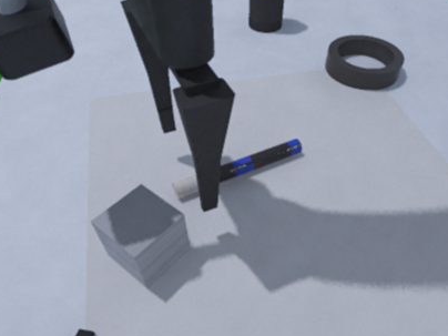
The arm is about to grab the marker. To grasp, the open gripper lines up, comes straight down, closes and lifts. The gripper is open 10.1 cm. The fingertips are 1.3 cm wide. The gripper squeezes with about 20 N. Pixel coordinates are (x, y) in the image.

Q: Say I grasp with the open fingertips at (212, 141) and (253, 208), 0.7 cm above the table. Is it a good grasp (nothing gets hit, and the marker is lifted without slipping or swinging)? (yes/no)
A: yes
